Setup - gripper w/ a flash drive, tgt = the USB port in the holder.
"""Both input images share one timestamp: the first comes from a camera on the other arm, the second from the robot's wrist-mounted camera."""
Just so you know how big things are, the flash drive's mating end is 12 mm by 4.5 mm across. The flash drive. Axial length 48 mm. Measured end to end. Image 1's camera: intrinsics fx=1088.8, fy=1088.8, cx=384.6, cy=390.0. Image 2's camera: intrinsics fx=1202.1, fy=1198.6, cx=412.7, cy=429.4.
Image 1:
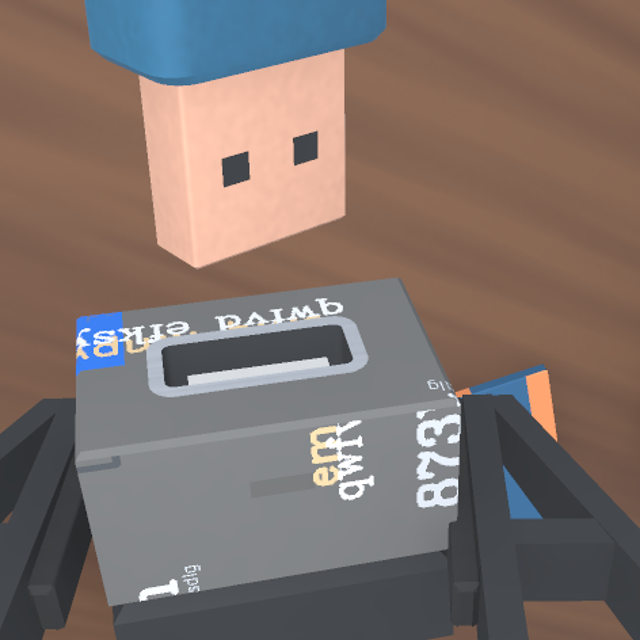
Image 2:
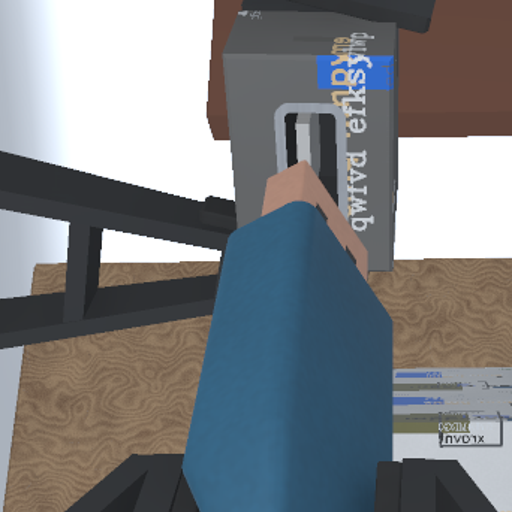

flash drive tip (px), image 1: (254, 232)
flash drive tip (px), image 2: (318, 216)
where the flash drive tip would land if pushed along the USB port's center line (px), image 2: (325, 177)
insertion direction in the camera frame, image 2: [0.02, -0.61, 0.79]
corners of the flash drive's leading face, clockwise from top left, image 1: (155, 246), (305, 197), (347, 218), (196, 272)
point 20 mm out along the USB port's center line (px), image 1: (227, 66)
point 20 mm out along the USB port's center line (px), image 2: (294, 267)
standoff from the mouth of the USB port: 8.6 mm
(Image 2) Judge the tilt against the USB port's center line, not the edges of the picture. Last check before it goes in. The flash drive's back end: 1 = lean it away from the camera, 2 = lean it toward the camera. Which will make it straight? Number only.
2
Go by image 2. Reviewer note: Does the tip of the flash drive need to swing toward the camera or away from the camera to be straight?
The tip needs to swing 1.7° away from the camera.
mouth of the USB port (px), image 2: (312, 170)
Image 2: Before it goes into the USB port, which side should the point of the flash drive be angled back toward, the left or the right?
It should be angled back toward the right.
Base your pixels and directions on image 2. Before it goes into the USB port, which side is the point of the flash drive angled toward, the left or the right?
It's angled toward the left.
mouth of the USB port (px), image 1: (256, 354)
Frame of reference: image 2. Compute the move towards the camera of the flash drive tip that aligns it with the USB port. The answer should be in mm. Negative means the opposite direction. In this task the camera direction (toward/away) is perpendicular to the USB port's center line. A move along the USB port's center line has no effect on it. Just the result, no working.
0.5
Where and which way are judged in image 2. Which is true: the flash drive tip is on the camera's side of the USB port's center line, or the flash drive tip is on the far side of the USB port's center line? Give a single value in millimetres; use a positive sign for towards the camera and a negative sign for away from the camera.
-0.5
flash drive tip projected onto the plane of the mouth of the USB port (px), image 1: (264, 343)
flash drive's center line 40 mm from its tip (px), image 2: (293, 491)
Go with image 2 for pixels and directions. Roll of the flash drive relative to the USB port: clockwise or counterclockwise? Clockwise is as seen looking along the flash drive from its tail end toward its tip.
counterclockwise
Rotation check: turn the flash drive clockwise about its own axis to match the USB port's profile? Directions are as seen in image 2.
yes
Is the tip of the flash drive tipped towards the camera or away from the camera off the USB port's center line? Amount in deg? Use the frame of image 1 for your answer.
towards, 1.9 deg
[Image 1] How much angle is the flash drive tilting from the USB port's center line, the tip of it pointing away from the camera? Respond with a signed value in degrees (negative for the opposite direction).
-1.9
